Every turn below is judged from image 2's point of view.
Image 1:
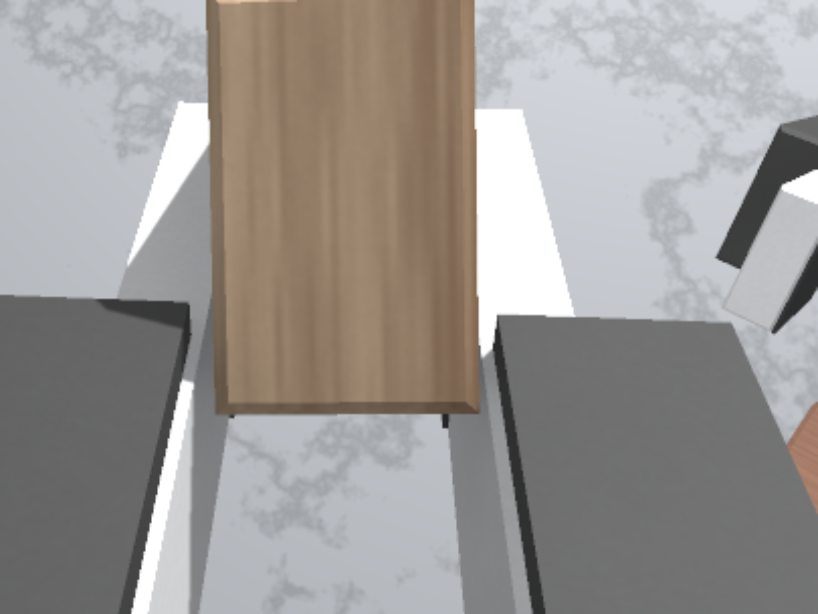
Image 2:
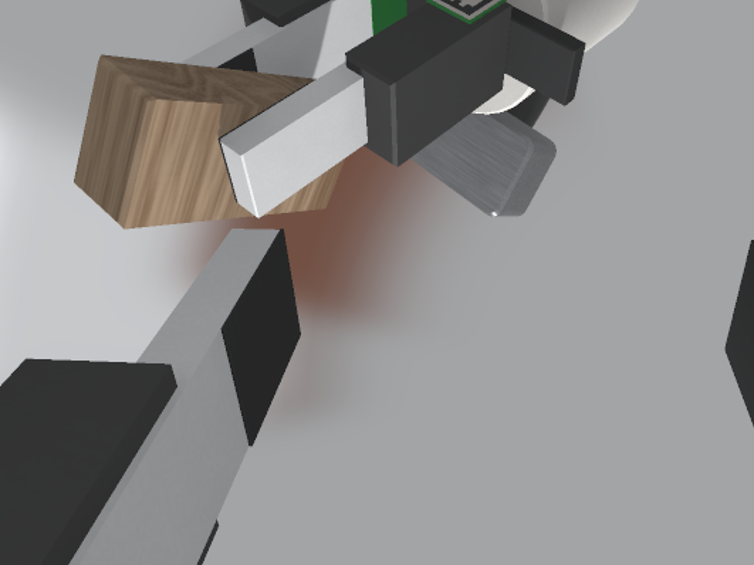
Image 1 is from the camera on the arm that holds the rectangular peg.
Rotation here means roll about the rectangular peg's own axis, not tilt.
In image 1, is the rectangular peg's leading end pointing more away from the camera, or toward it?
away

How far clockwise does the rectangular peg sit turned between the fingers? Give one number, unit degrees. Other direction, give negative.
3

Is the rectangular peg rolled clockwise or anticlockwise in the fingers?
clockwise
